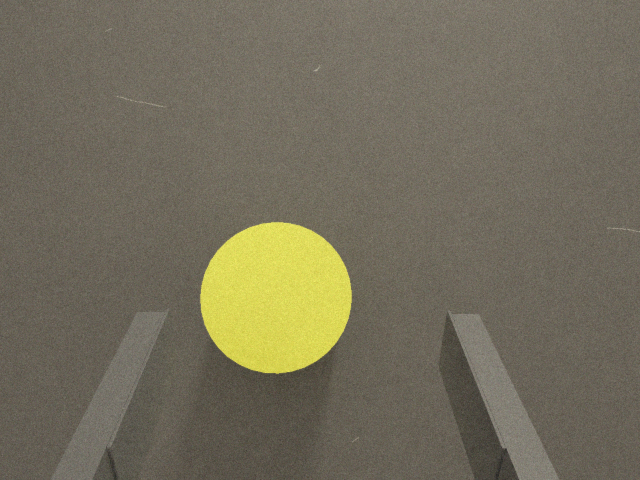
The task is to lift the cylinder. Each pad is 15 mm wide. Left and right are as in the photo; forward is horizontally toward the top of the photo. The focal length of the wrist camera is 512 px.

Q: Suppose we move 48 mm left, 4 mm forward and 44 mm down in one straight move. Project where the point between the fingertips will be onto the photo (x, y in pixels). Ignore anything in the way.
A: (151, 329)

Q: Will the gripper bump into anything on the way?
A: Yes
